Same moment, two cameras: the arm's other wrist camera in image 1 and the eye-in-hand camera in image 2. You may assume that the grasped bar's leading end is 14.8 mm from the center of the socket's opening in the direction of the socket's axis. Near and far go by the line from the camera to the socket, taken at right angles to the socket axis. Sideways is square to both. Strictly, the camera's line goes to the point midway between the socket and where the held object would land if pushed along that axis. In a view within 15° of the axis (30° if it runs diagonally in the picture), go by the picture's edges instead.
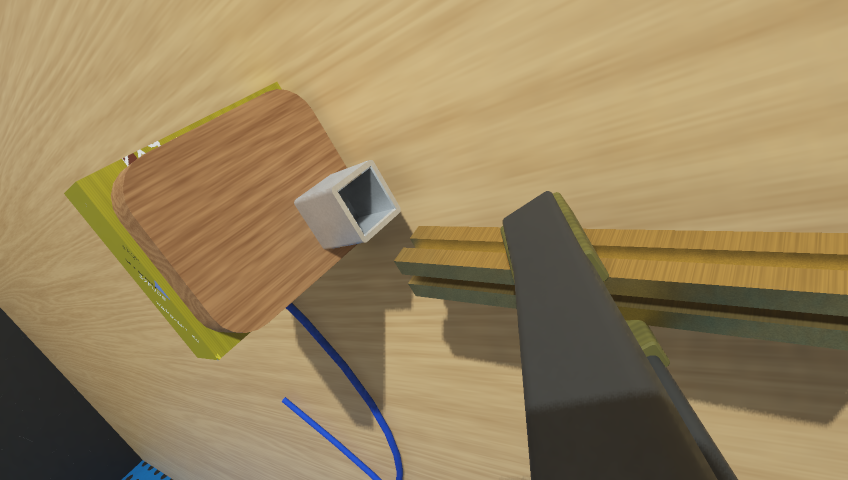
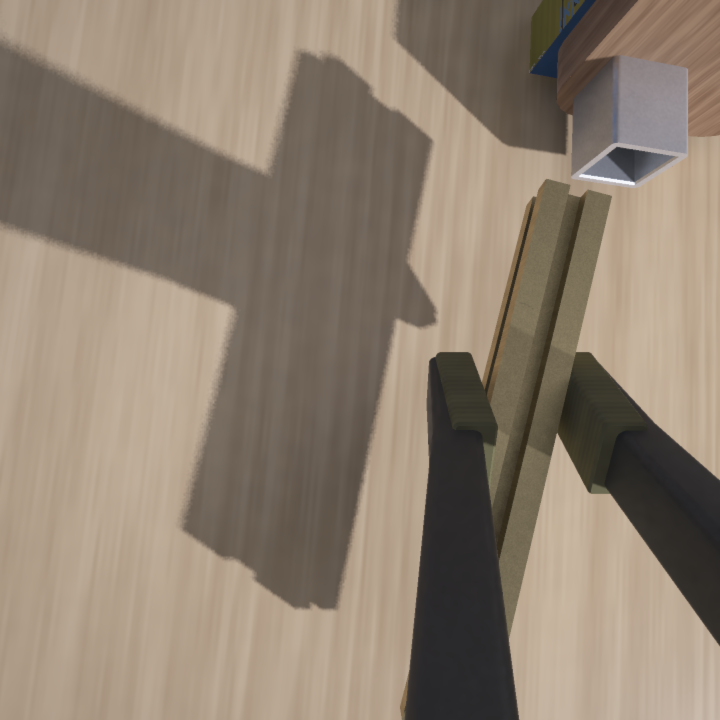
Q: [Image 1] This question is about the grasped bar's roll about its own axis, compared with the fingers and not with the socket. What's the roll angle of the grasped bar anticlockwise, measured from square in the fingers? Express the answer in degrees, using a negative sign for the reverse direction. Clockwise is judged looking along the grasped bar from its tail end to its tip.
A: -0.5
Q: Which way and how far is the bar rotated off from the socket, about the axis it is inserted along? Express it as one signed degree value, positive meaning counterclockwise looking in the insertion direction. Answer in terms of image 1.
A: +9.7°
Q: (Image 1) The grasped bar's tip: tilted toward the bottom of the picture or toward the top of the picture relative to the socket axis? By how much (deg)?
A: Up, 9.6°
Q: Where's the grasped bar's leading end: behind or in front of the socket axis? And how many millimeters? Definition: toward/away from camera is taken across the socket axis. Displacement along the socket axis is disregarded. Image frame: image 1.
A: Behind, 1.8 mm
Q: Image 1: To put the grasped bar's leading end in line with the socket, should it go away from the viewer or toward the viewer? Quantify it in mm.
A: Toward, 1.8 mm
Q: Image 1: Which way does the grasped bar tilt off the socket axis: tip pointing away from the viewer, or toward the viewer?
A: Toward
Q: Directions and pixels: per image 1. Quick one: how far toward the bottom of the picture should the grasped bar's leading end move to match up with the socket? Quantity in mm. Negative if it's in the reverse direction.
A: -21.4
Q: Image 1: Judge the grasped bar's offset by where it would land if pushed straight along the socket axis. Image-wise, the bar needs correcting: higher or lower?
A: Higher
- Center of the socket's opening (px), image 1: [368, 200]
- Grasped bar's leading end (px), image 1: [417, 260]
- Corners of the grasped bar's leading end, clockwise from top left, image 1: [418, 225], [438, 260], [415, 296], [393, 261]
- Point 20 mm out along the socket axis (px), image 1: [409, 188]
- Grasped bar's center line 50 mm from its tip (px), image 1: [577, 272]
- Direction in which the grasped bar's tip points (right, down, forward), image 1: [-0.79, -0.03, 0.62]
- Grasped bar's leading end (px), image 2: [566, 200]
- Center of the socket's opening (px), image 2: [626, 167]
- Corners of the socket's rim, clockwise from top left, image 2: [581, 175], [617, 147], [675, 157], [634, 184]
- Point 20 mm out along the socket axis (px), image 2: [625, 242]
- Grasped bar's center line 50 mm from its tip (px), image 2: [516, 406]
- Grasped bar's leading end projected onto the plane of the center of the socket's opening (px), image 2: [568, 141]
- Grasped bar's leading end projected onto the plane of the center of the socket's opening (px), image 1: [386, 265]
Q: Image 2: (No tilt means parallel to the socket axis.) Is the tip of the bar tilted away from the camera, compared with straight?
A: Yes
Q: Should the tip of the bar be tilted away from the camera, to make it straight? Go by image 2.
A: No
